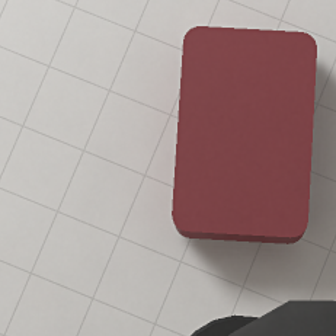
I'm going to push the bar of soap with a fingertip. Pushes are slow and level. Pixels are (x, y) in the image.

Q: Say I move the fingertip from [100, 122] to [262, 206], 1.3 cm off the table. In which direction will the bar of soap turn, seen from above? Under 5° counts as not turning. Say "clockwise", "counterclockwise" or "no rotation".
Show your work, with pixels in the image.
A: In the image, it goes mostly right.
The center of mass is at [244, 136].
The push's line passes below the center of mass.
Pushing right, below the center of mass, turns it counterclockwise.
Answer: counterclockwise
